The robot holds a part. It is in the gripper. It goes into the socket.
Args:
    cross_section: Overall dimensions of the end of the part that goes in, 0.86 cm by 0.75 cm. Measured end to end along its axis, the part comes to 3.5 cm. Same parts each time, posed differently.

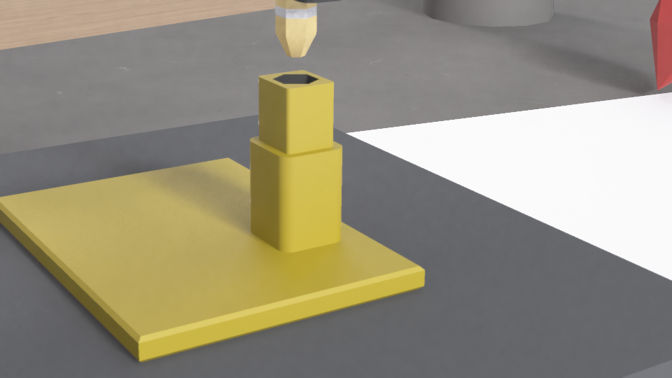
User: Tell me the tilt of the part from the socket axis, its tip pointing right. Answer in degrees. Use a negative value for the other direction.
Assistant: 0.0
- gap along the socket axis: 0.0051 m

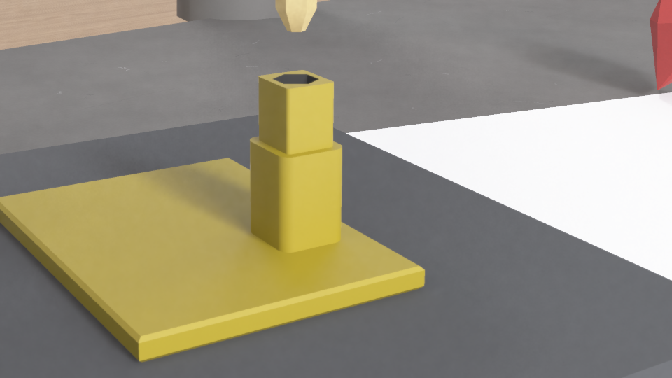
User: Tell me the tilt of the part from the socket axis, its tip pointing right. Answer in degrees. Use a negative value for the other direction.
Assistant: 0.2
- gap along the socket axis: 0.0104 m

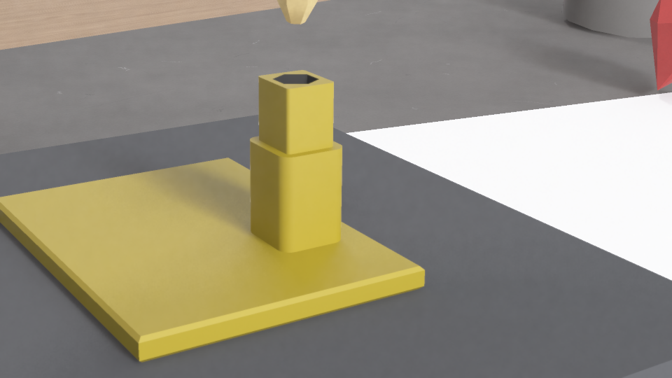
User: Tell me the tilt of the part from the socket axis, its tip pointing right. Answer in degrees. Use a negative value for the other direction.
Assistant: -2.7
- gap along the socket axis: 0.0122 m

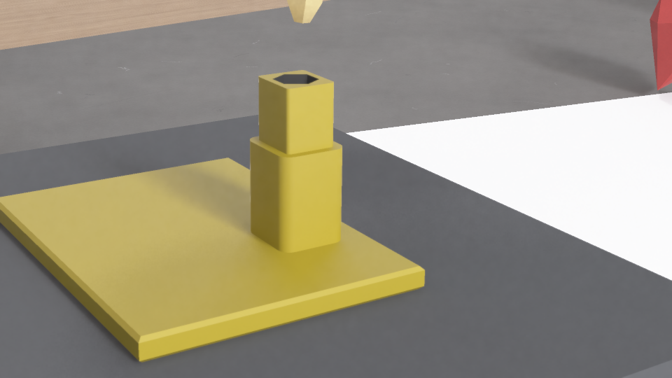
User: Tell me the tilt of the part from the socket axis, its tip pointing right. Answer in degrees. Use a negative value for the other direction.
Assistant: -5.0
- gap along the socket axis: 0.0119 m

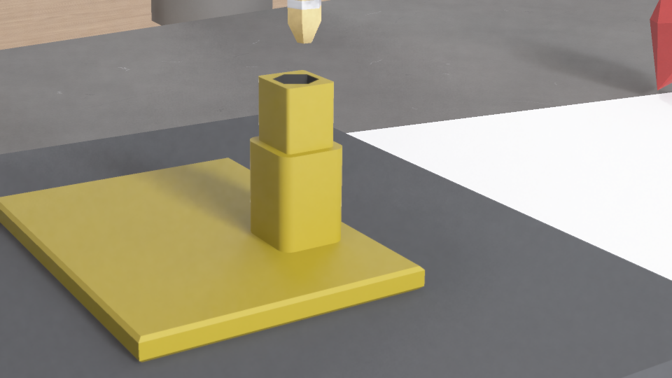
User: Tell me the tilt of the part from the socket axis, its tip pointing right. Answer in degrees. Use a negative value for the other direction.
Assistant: 0.8
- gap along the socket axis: 0.0013 m
